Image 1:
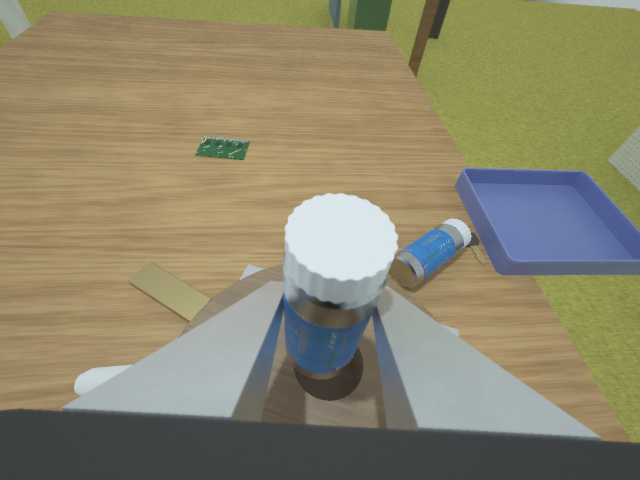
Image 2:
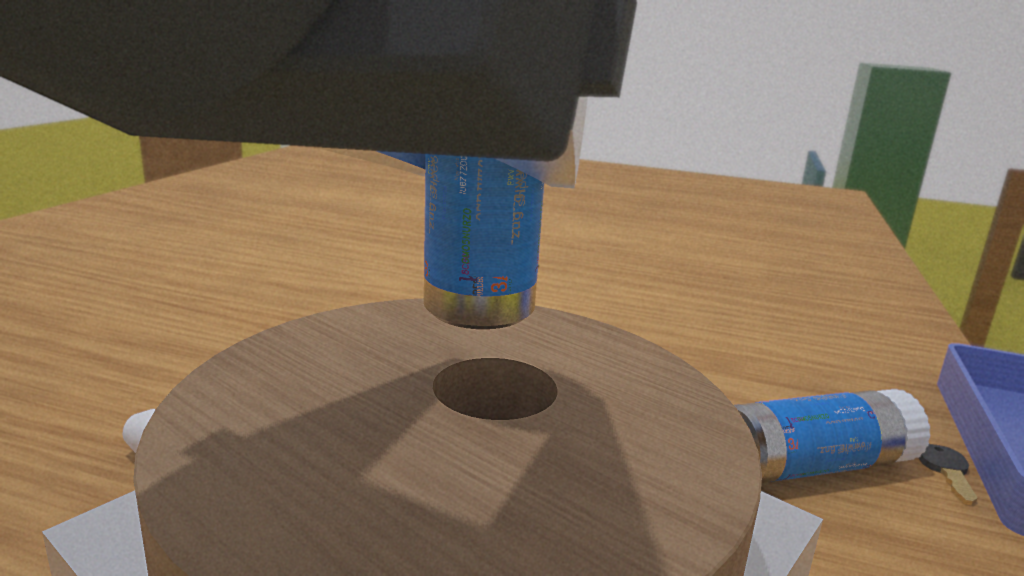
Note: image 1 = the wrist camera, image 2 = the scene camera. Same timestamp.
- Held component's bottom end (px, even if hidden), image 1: [319, 344]
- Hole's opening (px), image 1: [328, 362]
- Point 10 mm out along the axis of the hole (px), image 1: [330, 355]
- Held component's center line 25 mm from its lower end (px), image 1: [323, 322]
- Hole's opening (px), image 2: [495, 386]
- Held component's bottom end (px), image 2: [479, 308]
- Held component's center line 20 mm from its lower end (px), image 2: [482, 245]
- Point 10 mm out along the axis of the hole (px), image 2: [496, 357]
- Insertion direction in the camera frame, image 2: [-0.05, 0.94, 0.35]
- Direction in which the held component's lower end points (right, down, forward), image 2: [-0.05, 0.94, 0.35]
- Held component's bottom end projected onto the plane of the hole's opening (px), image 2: [476, 380]
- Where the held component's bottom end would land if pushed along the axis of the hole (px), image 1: [316, 361]
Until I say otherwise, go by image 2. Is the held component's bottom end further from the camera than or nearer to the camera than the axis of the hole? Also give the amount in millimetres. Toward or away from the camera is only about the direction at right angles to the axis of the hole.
2.9 mm further
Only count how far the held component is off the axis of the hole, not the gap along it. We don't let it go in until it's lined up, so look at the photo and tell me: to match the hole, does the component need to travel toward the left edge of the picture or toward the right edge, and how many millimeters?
Toward the right edge, 6.0 mm
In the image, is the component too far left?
Yes
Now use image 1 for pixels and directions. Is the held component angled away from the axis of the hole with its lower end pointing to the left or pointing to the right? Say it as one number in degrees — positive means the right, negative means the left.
0
